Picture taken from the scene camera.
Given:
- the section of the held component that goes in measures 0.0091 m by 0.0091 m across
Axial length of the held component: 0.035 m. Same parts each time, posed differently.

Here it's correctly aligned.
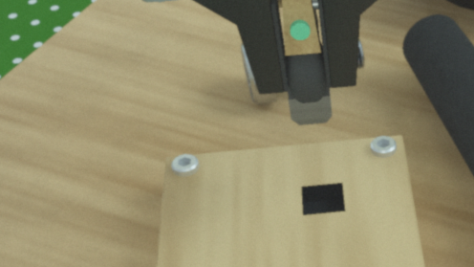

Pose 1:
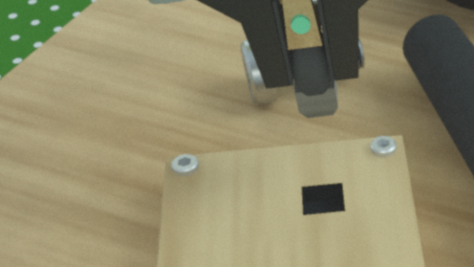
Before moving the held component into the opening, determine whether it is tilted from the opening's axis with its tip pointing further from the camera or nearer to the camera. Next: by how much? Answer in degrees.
Nearer, 2 deg

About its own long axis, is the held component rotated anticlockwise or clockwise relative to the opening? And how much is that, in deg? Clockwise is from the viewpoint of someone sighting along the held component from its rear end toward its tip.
Clockwise, 1 deg

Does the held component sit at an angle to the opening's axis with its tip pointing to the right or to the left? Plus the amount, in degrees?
Right, 4 deg

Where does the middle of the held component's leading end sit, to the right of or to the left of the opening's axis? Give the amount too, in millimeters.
Right, 2 mm

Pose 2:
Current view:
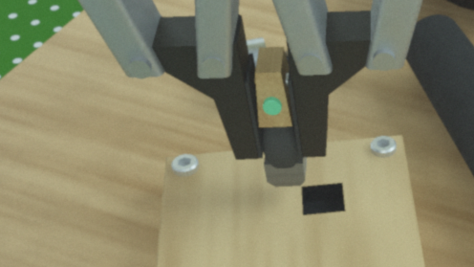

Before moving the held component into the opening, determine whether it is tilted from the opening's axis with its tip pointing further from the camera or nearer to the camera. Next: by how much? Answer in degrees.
0 deg

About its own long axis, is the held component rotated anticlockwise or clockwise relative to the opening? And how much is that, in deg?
Clockwise, 5 deg

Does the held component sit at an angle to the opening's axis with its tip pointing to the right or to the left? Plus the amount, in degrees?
0 deg

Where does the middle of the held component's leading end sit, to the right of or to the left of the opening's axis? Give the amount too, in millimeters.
Left, 8 mm

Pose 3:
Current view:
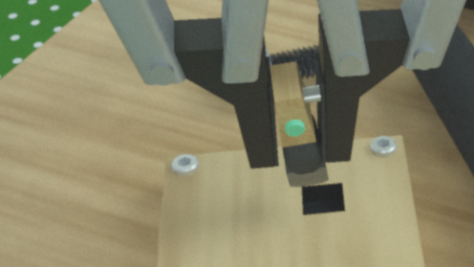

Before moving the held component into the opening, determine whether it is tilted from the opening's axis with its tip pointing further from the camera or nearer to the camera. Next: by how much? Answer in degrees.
Further, 14 deg

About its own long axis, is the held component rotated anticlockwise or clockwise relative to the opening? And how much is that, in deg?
Anticlockwise, 3 deg

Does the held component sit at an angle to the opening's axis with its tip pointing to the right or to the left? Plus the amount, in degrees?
Right, 3 deg

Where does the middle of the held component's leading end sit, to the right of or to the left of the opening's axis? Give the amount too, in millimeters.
Left, 3 mm

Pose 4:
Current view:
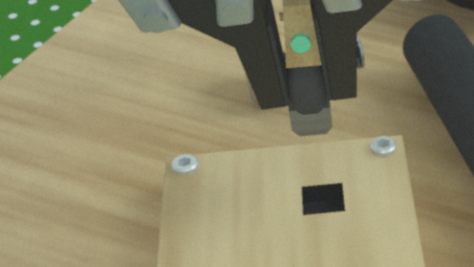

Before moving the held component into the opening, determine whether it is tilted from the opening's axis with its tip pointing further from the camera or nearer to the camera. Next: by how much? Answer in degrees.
0 deg

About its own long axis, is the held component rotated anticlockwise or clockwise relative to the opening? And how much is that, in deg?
0 deg

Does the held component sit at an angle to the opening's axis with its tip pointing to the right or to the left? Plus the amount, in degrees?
0 deg

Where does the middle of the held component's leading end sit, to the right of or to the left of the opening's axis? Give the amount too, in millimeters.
0 mm

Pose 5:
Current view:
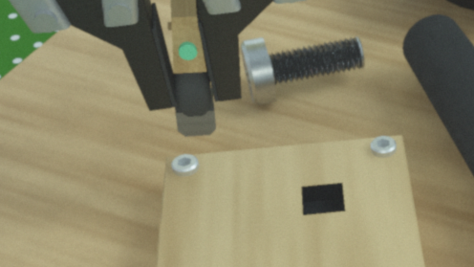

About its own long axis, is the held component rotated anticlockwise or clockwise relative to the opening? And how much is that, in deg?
Anticlockwise, 5 deg

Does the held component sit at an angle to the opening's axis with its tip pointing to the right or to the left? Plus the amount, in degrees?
Left, 6 deg

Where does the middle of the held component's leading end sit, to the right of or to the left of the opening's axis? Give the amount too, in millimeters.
Left, 27 mm
